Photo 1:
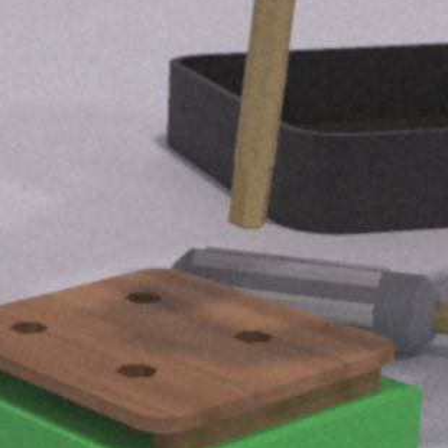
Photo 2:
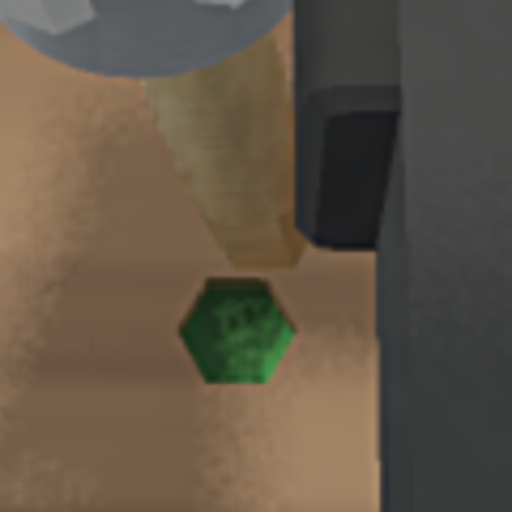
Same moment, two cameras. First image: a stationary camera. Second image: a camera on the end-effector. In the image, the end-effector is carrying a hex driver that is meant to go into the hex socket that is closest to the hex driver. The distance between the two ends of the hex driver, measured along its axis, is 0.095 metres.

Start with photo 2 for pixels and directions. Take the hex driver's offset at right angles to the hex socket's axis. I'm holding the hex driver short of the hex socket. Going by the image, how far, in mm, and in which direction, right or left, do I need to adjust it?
1.3 mm, left

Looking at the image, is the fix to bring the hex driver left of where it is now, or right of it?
The fix is to bring it left.

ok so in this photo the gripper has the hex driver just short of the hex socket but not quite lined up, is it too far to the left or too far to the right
too far to the right

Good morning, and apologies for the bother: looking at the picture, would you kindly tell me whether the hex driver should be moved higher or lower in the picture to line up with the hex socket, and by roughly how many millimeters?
Lower, by 1.4 mm

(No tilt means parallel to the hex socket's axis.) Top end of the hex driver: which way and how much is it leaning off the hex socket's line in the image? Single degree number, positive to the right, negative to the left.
-6°

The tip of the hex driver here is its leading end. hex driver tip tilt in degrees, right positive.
6

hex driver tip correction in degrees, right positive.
-6
